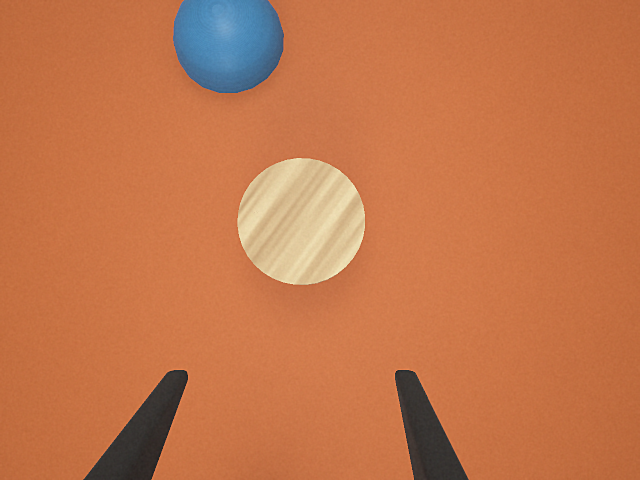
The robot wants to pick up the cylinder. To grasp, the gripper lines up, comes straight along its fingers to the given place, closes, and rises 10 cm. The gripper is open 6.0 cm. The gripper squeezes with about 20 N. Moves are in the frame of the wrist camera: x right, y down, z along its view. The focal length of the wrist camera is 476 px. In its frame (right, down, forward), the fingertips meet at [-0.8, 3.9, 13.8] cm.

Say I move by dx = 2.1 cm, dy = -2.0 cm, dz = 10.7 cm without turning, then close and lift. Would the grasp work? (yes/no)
no

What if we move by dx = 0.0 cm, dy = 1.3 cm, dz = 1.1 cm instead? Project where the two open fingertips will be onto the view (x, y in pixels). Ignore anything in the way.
[197, 408] and [389, 408]

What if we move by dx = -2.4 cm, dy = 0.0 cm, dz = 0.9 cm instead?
[118, 367] and [312, 367]

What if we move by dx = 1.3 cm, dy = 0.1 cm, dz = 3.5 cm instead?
[251, 350] and [416, 349]

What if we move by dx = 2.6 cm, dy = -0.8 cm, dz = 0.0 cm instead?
[278, 347] and [486, 347]

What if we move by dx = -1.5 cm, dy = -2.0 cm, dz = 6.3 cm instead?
[194, 285] and [336, 285]

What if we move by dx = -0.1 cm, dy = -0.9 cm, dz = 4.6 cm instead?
[217, 318] and [372, 318]

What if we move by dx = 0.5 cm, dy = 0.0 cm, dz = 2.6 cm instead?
[223, 354] and [398, 354]

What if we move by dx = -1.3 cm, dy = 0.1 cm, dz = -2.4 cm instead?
[103, 407] and [354, 407]
